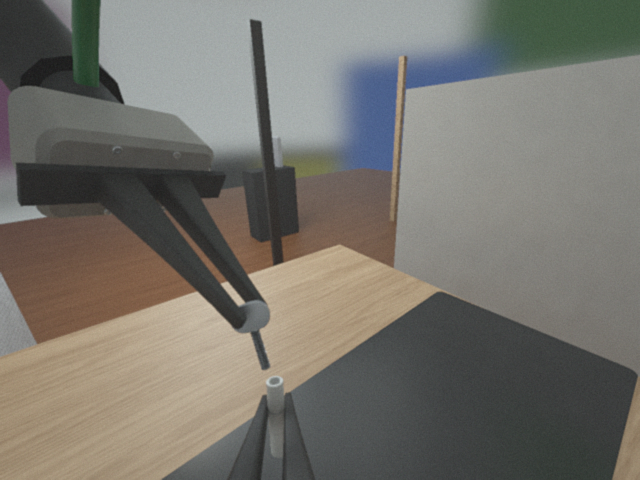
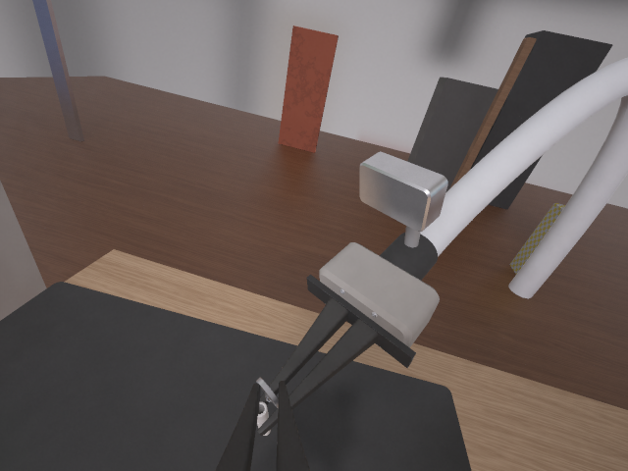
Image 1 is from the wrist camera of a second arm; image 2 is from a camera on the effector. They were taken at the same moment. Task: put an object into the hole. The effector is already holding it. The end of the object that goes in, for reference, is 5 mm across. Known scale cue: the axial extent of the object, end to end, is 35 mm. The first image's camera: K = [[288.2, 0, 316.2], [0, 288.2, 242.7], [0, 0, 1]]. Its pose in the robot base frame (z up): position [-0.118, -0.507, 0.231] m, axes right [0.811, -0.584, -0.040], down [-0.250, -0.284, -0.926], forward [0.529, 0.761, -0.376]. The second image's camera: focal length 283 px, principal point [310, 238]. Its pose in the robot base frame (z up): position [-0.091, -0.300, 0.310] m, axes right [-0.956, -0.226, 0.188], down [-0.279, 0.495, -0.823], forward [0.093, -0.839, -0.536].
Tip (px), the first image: [266, 368]
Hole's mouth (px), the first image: [274, 380]
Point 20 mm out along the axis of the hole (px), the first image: [272, 346]
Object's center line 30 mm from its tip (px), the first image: [248, 312]
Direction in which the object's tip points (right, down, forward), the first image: [0.28, 0.96, 0.07]
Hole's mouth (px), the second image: [260, 408]
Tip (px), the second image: [269, 397]
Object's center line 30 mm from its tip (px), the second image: [269, 392]
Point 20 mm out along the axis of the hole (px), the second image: [257, 397]
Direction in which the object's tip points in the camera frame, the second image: [-0.11, 0.57, 0.82]
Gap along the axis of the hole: 12.3 mm
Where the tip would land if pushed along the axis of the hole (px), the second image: [270, 404]
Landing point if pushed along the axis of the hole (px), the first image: [267, 389]
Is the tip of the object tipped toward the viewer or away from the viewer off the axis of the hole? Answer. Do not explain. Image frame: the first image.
Toward
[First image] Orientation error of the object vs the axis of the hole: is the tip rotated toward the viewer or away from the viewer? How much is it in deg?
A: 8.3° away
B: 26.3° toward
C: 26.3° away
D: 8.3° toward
D
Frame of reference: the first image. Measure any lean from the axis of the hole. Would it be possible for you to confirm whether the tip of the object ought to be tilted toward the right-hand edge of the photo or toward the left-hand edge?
It ought to be tilted toward the left-hand edge.
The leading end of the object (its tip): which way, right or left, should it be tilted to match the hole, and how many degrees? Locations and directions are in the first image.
Left, 12.6°
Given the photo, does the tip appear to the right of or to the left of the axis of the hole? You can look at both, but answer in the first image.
Left
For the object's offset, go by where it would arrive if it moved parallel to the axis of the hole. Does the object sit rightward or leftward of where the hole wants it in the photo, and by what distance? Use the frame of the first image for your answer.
Leftward, 3.8 mm
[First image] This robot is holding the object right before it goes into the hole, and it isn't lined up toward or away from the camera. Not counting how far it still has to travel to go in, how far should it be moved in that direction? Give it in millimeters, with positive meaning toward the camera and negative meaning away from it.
-6.3 mm
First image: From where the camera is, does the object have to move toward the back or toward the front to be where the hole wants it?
back
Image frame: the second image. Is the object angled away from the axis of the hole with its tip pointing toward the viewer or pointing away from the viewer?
Away
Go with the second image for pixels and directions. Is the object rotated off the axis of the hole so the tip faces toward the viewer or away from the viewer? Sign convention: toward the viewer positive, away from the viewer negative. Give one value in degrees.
-15.0
